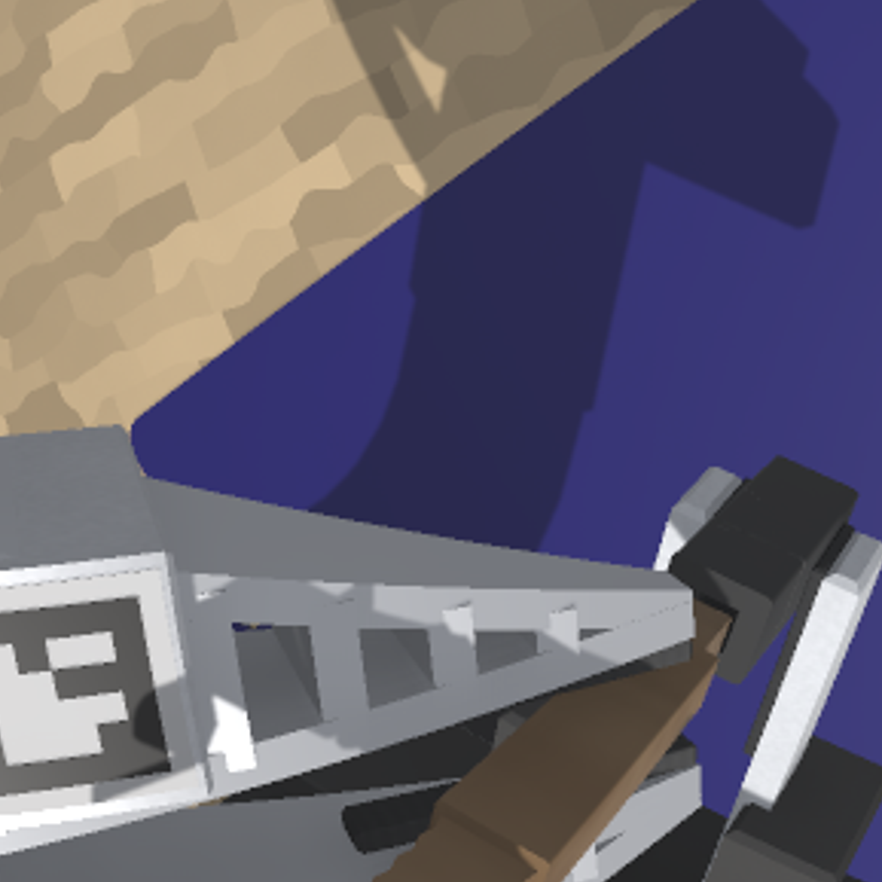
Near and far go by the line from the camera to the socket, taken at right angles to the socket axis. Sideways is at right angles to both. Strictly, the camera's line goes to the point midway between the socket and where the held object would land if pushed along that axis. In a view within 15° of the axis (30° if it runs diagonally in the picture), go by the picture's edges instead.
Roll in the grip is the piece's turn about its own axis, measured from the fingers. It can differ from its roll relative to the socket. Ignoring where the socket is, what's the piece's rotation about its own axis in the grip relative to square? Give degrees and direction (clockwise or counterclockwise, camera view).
20° clockwise

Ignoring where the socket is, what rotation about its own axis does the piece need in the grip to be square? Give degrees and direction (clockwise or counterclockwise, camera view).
20° counterclockwise

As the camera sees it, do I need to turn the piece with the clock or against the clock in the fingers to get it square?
against
